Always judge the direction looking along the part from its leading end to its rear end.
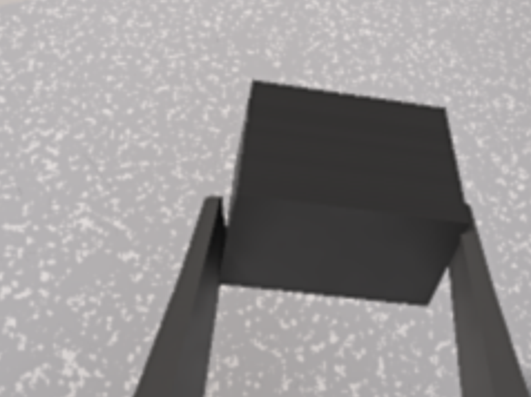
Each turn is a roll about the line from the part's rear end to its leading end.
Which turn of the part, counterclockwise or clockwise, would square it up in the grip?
clockwise
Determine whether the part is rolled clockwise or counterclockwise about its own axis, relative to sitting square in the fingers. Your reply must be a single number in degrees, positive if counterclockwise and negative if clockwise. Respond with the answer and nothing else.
+11.2
